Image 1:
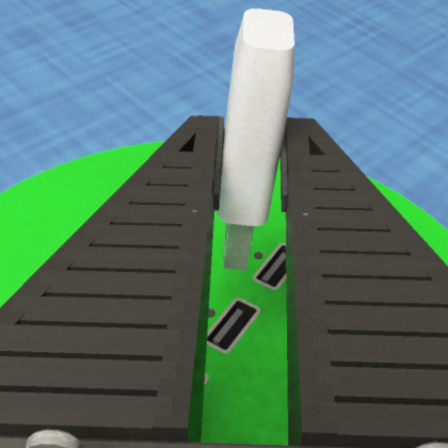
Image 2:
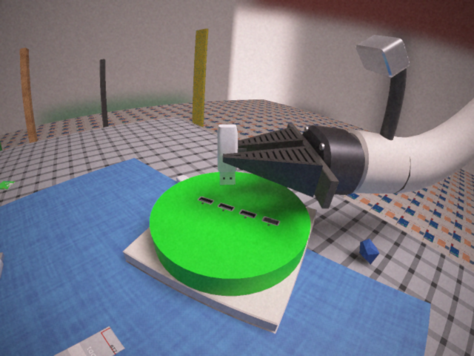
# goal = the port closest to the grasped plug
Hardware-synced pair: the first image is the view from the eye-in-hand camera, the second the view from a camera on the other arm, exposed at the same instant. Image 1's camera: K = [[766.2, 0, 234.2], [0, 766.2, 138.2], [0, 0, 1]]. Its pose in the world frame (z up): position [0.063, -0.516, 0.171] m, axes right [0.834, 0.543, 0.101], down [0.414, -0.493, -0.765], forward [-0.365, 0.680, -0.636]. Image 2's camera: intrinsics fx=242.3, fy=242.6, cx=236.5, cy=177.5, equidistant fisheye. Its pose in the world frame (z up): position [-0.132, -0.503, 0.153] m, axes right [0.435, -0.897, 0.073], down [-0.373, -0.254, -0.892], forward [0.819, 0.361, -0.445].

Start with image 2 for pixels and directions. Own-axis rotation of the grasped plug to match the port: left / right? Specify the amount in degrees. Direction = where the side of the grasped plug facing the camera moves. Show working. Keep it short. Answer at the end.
Across its leading end, its midline runs from (219, 183) to (234, 183)
Matched to the port, that would run from (220, 181) to (234, 185)
So it's rolled about 30° right
Answer: Left, 30°
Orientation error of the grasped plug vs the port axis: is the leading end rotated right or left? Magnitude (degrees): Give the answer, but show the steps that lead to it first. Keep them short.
Leading end at (227, 183)
30 mm back along its center line: (227, 147)
If it were straight, that would be at (227, 148)
The difference has a component of 0.6 px left
At about 1.37 px/mm, that's 0.6 / 1.37 = 0.4 mm
Its back end leans asin(0.4 / 30) = 1° that way, so its leading end points right
Answer: Right, 1°
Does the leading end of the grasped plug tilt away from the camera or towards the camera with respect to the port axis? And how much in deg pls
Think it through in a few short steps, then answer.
If it were straight, the grasped plug would be seen about 57° from end-on
It's seen about 62° from end-on
Its back end leans 62 - 57 = 5° away from the camera, so its leading end points towards the camera
Answer: Towards, 5°
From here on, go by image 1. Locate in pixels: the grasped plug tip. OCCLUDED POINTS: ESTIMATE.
(235, 247)
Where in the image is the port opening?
(232, 324)
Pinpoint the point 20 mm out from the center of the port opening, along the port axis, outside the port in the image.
(234, 256)
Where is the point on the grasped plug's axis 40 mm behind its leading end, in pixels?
(263, 64)
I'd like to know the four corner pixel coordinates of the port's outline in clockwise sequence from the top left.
(237, 300), (257, 310), (226, 351), (205, 340)
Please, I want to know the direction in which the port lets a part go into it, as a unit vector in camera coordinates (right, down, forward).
[-0.02, 0.80, 0.60]
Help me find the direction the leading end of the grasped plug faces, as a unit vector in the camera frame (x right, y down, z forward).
[-0.11, 0.80, 0.59]
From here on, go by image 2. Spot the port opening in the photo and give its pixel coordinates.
(226, 206)
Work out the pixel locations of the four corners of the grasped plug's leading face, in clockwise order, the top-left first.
(219, 182), (234, 182), (235, 184), (219, 185)
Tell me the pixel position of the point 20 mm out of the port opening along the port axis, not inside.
(226, 187)
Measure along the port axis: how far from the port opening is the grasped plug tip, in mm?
23.1 mm
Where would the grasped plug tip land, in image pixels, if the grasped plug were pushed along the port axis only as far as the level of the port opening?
(226, 206)
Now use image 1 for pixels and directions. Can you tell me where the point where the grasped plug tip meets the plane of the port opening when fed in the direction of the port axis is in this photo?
(232, 327)
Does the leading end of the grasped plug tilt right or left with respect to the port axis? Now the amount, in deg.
Left, 5°
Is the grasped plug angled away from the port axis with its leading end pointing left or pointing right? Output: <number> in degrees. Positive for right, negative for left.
-5
